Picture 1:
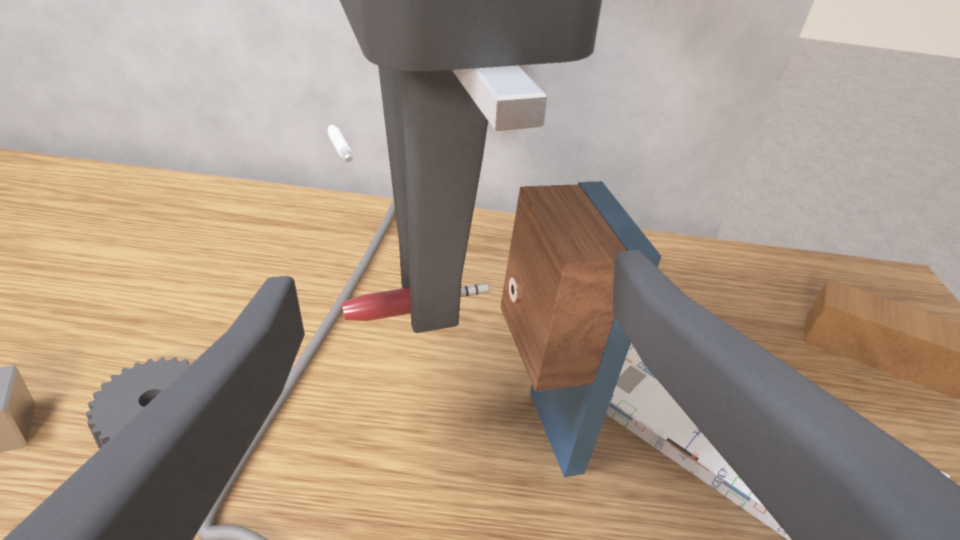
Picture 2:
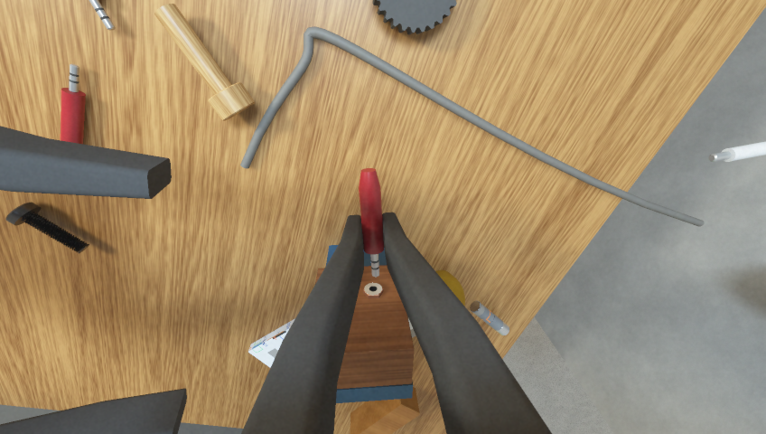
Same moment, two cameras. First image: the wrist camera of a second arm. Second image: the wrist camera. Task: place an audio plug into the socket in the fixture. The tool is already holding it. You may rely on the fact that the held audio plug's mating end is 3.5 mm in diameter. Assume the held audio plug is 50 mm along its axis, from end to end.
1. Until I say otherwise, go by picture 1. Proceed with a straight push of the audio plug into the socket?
No. Tilt the audio plug's tail end 4 deg up in the image, pivoting on its tip. Move the audio plug 1 mm down in the image. Then slide it straight in.
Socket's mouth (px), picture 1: (512, 289)
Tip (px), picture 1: (488, 287)
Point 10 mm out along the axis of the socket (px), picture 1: (485, 291)
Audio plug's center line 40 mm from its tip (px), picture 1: (373, 306)
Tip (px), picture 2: (375, 275)
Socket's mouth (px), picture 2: (373, 288)
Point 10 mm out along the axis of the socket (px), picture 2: (372, 271)
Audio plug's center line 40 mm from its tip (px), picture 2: (370, 193)
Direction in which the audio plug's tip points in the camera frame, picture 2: [0.05, 0.91, 0.41]
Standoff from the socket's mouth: 9 mm
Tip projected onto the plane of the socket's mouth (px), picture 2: (375, 289)
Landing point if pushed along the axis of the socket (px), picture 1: (512, 285)

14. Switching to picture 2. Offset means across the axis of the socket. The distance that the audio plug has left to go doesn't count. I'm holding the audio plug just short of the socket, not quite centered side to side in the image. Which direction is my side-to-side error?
Rightward.

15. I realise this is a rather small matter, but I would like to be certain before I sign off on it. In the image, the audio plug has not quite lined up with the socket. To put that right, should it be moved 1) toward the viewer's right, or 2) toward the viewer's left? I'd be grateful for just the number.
2
